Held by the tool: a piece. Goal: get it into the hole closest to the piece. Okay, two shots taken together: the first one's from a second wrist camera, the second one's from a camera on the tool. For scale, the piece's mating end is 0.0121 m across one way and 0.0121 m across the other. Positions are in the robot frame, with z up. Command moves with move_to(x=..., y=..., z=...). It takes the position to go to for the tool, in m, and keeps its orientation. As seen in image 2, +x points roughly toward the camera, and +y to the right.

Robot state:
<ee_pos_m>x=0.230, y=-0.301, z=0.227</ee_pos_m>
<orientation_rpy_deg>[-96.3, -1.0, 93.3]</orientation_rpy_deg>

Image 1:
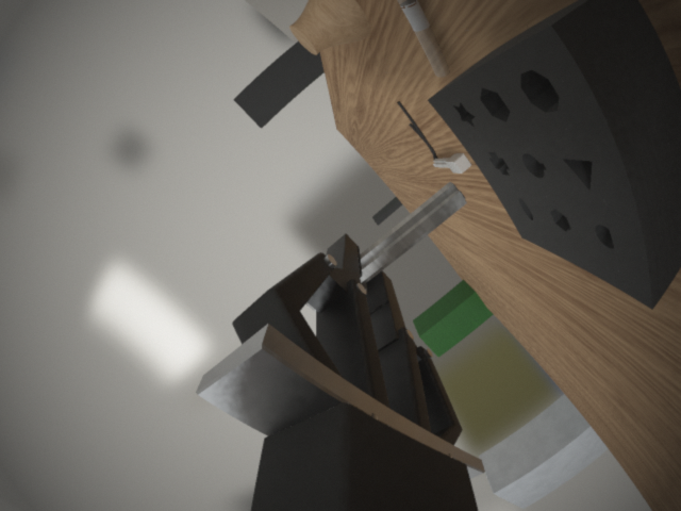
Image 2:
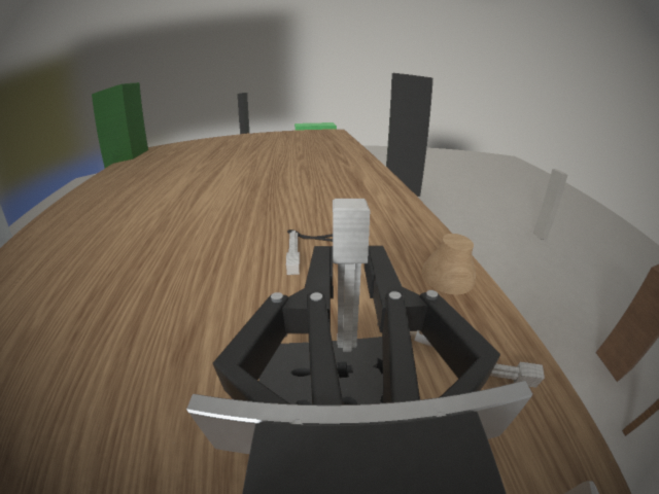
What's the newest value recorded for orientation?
[-96.3, -1.0, 93.3]
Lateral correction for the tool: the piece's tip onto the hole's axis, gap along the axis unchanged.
move_to(x=0.233, y=-0.303, z=0.227)
